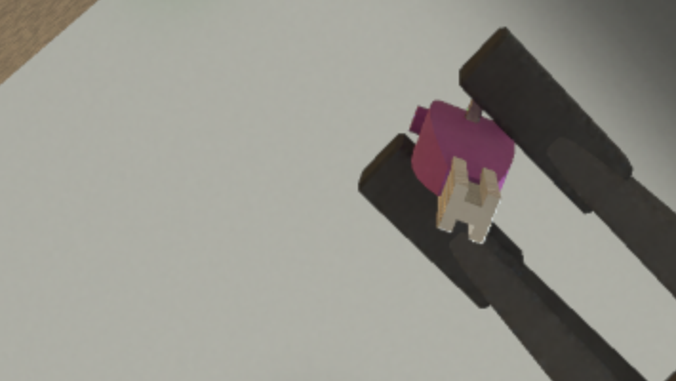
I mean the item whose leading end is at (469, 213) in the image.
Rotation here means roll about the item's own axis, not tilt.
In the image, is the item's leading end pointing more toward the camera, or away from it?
Toward
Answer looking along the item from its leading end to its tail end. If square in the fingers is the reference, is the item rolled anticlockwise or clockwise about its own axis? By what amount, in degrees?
24° anticlockwise
